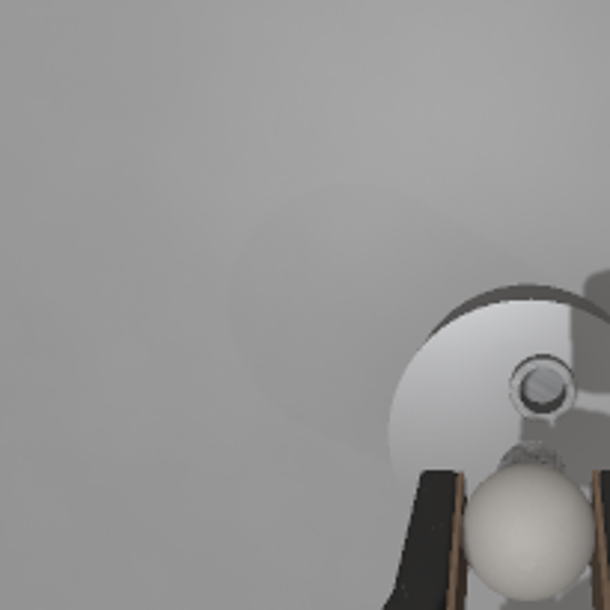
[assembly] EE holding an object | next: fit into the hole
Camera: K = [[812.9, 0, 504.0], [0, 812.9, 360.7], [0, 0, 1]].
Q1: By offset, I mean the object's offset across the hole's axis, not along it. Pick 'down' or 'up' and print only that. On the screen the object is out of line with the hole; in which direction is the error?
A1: up
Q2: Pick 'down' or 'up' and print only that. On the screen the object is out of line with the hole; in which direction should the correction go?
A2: down
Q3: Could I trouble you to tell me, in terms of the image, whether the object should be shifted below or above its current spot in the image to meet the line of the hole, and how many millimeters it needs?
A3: Below, 2.1 mm
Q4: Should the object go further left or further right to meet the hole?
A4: right
